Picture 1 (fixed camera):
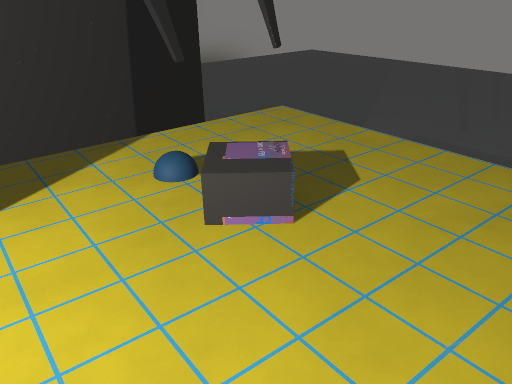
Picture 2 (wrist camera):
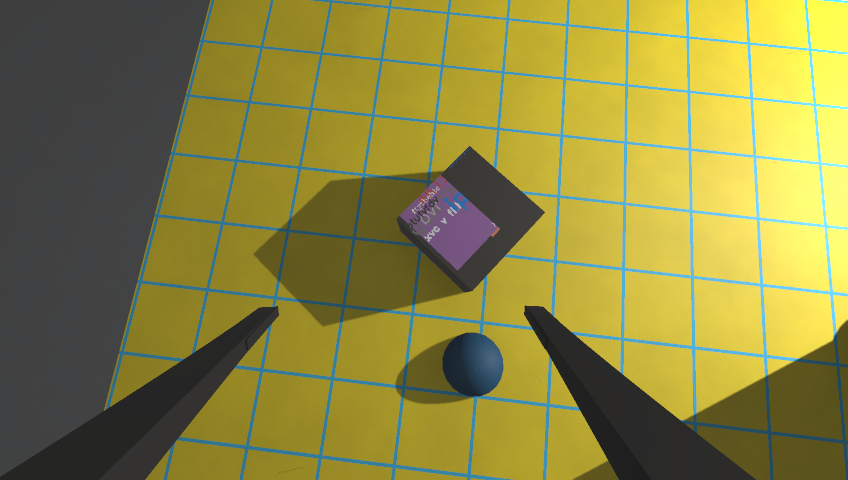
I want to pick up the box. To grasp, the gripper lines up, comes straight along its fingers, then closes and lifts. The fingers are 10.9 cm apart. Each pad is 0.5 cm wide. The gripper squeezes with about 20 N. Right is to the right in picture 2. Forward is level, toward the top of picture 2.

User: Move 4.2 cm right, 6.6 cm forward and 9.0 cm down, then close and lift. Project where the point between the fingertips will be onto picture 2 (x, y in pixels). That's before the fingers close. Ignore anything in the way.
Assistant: [467, 215]

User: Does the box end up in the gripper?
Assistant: Yes.
